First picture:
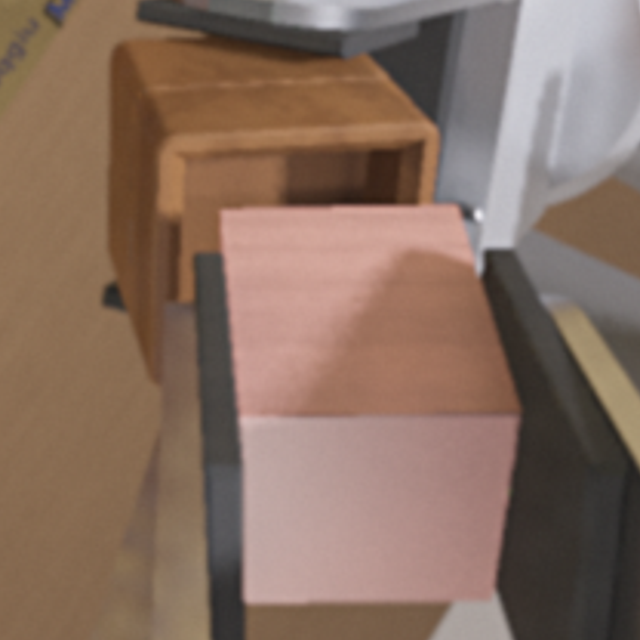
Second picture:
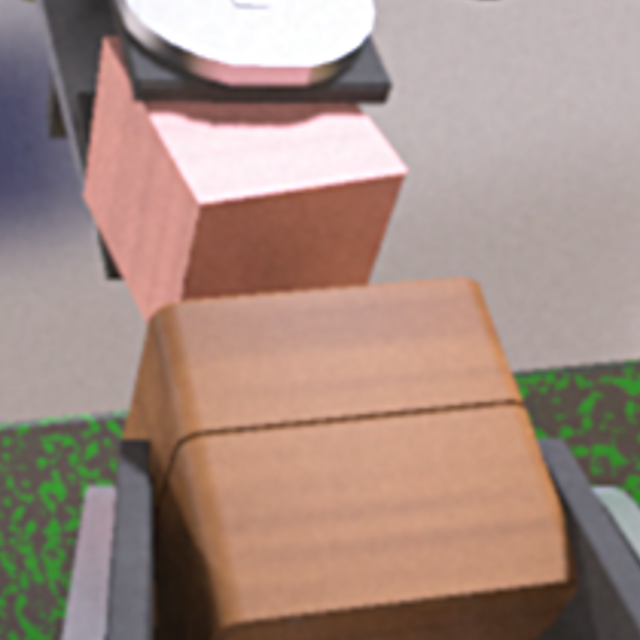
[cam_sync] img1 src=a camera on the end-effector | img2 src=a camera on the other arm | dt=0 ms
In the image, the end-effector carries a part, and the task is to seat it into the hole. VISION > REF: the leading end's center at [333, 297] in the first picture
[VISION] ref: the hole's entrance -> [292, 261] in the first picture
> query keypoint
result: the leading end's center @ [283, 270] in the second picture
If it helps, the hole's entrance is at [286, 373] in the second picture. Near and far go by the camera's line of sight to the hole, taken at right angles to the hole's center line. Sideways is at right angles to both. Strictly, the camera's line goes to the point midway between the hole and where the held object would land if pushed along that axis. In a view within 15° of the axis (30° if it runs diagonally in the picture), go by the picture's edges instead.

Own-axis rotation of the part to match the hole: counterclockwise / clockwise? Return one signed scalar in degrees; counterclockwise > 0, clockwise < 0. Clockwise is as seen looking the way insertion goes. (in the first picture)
-3.9
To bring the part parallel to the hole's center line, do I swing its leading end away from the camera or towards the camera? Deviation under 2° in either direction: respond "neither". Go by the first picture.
away
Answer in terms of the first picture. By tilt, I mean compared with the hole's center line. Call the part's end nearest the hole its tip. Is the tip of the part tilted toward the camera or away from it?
toward
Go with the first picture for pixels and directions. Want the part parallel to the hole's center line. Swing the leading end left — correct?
yes
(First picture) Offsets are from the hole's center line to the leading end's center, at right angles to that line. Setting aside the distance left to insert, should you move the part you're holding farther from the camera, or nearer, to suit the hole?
Farther
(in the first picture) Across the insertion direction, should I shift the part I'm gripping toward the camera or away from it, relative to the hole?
I should shift it away from the camera.
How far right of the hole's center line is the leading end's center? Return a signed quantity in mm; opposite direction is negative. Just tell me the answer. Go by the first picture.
1.4
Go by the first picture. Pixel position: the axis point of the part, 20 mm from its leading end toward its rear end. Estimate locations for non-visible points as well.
[365, 489]
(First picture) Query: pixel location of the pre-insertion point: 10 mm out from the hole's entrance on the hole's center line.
[327, 322]
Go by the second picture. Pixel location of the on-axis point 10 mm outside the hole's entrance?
[258, 269]
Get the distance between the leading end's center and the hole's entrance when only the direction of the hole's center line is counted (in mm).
9.3 mm
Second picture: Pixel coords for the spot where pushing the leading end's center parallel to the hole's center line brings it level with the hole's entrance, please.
[309, 368]
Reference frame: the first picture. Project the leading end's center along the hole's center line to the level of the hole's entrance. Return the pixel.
[299, 242]
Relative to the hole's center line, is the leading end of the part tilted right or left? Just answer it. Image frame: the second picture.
right
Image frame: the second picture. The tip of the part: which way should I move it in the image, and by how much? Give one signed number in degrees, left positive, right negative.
12.4°
